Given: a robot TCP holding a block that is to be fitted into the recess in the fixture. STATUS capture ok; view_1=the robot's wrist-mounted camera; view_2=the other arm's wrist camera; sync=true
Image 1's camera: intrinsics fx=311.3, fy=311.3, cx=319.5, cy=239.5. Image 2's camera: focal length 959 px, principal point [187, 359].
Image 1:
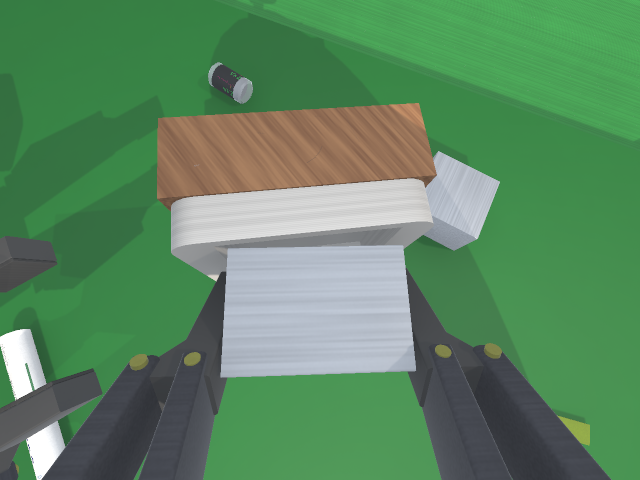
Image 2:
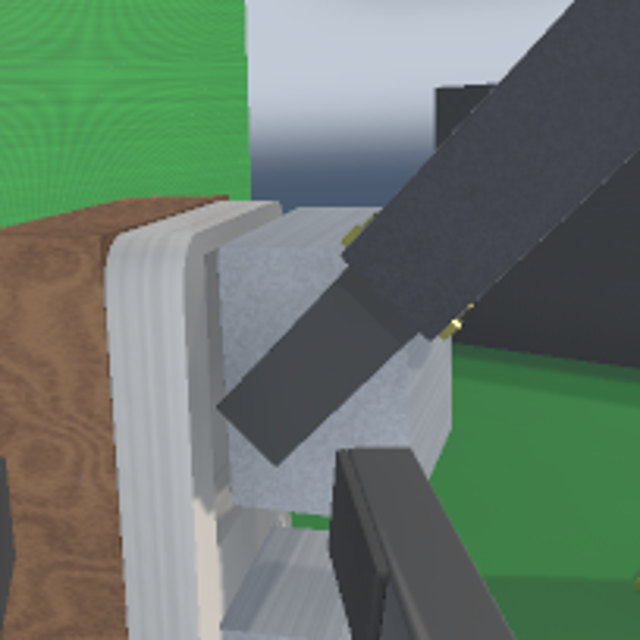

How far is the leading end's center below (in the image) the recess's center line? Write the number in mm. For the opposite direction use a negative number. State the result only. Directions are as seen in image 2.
-6
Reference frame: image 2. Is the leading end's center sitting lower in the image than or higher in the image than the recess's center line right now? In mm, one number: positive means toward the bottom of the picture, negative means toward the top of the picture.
-6
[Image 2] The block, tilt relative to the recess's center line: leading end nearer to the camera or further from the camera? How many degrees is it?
further, 6°
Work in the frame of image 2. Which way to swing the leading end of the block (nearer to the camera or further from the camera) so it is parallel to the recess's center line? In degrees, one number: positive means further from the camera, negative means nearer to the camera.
-6
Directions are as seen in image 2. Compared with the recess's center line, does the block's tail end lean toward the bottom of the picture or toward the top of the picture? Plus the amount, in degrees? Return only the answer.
down, 1°
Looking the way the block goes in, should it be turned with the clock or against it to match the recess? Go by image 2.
With it
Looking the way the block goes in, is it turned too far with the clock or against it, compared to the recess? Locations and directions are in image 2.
Against it
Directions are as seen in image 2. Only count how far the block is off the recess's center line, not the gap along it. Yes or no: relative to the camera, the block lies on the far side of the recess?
Yes
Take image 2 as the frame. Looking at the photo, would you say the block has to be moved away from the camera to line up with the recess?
No
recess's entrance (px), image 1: [307, 257]
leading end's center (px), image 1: [315, 264]
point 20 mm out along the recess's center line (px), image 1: [313, 302]
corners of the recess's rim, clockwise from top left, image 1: [213, 246], [402, 227], [363, 264], [244, 277]
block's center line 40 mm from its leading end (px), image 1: [317, 363]
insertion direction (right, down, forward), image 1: [-0.13, -0.96, 0.27]
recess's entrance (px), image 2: [248, 369]
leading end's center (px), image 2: [267, 344]
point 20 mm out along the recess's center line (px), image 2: [328, 372]
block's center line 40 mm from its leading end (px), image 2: [432, 352]
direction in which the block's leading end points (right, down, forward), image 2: [-0.92, -0.05, 0.40]
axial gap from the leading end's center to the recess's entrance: 5 mm
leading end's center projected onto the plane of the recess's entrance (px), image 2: [249, 344]
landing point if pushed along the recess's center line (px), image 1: [313, 254]
